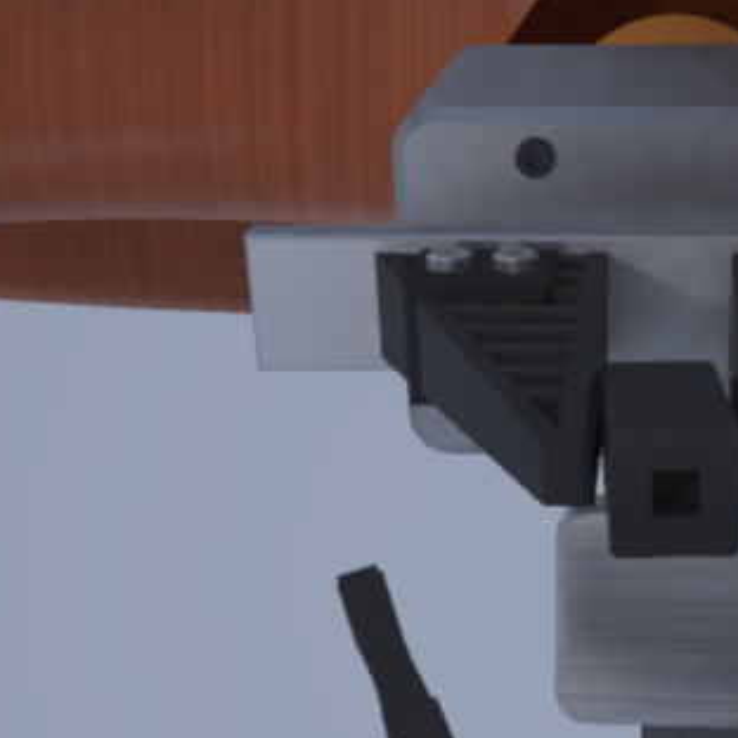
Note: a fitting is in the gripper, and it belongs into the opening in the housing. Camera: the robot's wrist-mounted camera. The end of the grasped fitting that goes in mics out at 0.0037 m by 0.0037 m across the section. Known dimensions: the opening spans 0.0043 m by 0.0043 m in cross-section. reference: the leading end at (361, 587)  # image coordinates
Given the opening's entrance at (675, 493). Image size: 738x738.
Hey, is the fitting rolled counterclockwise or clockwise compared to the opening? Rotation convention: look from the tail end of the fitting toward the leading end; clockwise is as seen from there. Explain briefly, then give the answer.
Across its leading end, its midline runs from (342, 594) to (381, 581)
Matched to the opening, that would run from (341, 589) to (382, 586)
So it's rolled about 14° counterclockwise
=> Counterclockwise

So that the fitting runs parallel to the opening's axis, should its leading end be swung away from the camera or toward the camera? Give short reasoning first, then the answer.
If it were straight, the fitting would be seen about 21° from end-on
It's seen about 20° from end-on
Its tail end leans 21 - 20 = 1° toward the camera, so its leading end points away from the camera
=> Toward

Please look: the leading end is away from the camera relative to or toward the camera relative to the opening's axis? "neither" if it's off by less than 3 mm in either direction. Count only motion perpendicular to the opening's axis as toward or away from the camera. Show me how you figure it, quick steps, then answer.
Leading end at (361, 587), opening at (675, 493)
Gap along the axis ≈ 3.7 mm
Pushed straight in, it lands at (366, 574)
Its miss has a component of 107.4 px away from the camera
Scale that way ≈ 10.3 px/mm
Offset = 107.4 / 10.3 = 10.4 mm
=> Away

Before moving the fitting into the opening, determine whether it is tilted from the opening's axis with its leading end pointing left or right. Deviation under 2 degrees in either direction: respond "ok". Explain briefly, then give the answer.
Leading end at (361, 587)
30 mm back along its center line: (409, 716)
If it were straight, that would be at (313, 724)
The difference has a component of 94.2 px right
At about 13.61 px/mm, that's 94.2 / 13.61 = 6.9 mm
Its tail end leans asin(6.9 / 30) = 13° that way, so its leading end points left
=> Left
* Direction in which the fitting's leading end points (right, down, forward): [-0.24, -0.31, 0.92]
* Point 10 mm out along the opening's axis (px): (683, 526)
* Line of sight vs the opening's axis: 17 degrees
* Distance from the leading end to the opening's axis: 29.7 mm
